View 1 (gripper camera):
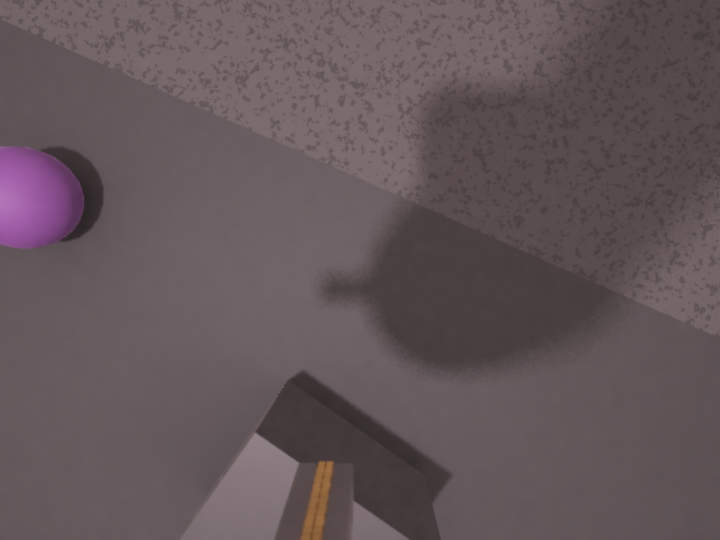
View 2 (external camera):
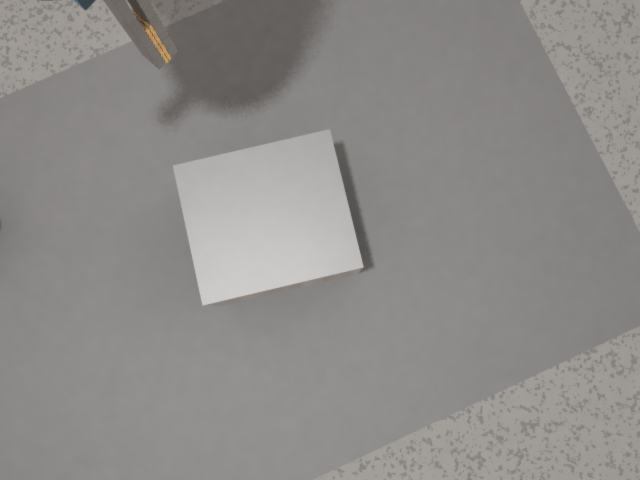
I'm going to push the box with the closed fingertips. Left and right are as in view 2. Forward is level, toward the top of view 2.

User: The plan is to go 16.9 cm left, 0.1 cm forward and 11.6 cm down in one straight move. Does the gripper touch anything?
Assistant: No
